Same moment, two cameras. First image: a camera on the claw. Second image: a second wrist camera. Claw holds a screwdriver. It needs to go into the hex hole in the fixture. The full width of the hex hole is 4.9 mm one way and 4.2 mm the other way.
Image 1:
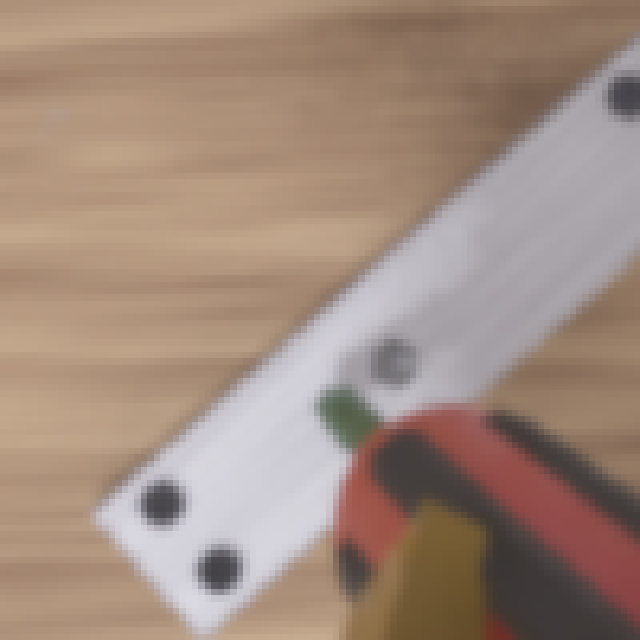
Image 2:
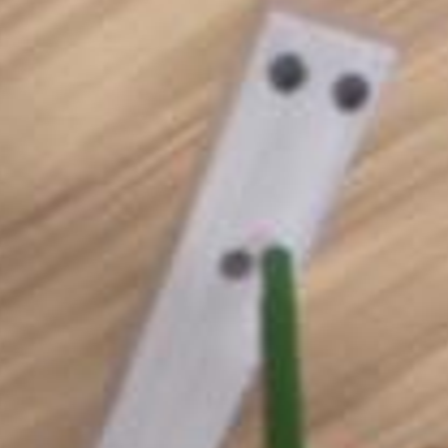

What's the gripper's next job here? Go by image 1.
Swing the screwdriver's back end 7.3 deg left and 10.6 deg up in the image, pivoting on its leading end. Roll it 21.6 deg clockwise, as seen from its back end. Shift the screwdriver 5 mm right and 4 mm up in the image. Then guide it straight in.

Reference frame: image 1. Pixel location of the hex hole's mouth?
[394, 363]

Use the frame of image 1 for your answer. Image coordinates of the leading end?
[337, 406]

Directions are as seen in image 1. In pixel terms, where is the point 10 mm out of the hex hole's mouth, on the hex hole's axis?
[398, 357]

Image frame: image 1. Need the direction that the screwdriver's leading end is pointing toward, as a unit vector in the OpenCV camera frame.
[-0.23, -0.07, 0.97]

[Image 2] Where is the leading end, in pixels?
[275, 259]

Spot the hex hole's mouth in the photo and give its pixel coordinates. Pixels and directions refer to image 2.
[236, 266]

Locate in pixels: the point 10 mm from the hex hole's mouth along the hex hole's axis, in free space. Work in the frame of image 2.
[253, 316]

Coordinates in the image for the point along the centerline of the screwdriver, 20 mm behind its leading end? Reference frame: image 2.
[279, 352]

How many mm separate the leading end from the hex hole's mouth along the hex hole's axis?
8 mm

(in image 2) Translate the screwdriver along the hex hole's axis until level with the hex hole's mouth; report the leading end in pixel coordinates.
[260, 217]

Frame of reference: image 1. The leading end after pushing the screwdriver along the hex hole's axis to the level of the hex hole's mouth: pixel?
[335, 410]
